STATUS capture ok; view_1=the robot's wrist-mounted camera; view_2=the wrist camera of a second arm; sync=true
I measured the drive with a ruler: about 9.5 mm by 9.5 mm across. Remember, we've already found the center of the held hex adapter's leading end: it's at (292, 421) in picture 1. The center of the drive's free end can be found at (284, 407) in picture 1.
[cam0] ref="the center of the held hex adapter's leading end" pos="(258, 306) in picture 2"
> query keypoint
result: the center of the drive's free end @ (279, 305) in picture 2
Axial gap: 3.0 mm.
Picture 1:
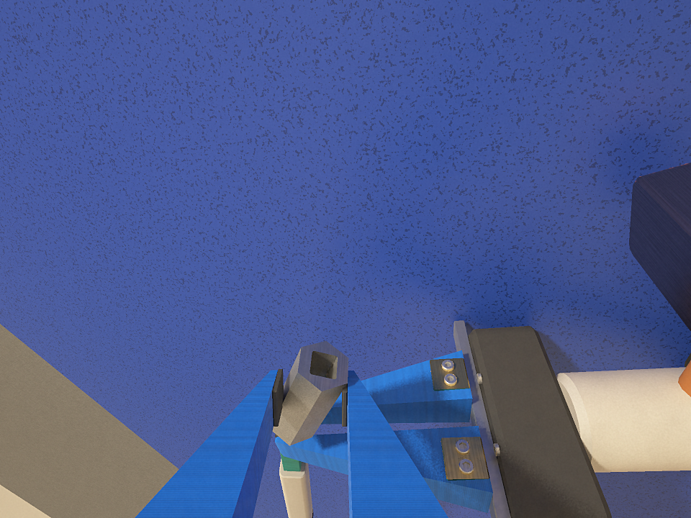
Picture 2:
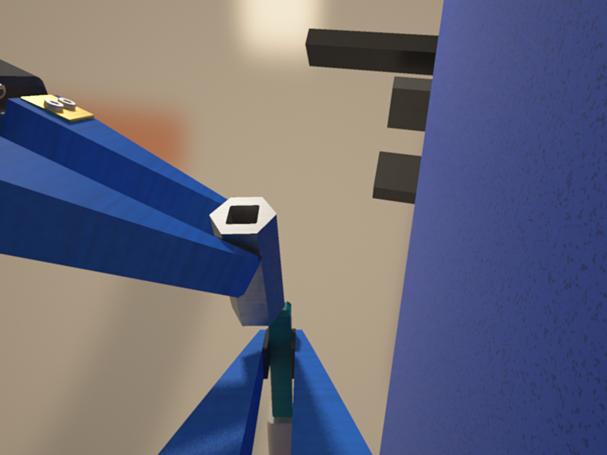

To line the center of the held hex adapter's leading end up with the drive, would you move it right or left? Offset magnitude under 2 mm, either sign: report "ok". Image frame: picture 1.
Left
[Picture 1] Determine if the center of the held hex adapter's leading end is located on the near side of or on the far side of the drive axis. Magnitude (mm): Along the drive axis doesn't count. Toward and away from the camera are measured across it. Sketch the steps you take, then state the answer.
Picture 1: leading end at (292, 421), drive at (284, 407)
Picture 2: leading end at (258, 306), drive at (279, 305)
Let g be the gap along the axis, d the offset away from picture 1's camera, and s the offset to the right in picture 1
s ≈ 2.6 mm
In picture 1 it looks -6.5 mm out along the axis: 0.5 g + 0.87 d - 0.01 s = -6.5
In picture 2 it looks 0.0 mm out along the axis: 0.82 g + 0.11 d - 0.56 s = 0.0
Solving: g = 3.0 mm, d = -9.2 mm
Final answer: Near side, 9.2 mm
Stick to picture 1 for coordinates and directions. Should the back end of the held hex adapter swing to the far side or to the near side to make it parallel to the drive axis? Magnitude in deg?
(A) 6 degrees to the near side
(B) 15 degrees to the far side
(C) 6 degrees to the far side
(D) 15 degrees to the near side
C
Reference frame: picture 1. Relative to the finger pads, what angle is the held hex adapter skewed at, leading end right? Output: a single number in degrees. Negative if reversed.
-18
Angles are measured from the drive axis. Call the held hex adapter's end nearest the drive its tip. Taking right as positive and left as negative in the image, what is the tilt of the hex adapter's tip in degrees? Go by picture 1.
-17°
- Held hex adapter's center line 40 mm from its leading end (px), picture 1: (318, 375)
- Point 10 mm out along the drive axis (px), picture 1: (282, 395)
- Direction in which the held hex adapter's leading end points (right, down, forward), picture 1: [-0.32, 0.69, 0.65]
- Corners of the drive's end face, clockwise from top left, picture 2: (271, 300), (289, 300), (288, 311), (269, 311)
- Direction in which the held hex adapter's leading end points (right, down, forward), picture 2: [0.02, 0.76, 0.65]
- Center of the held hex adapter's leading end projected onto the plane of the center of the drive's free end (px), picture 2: (258, 313)
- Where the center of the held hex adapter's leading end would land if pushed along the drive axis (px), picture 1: (293, 424)
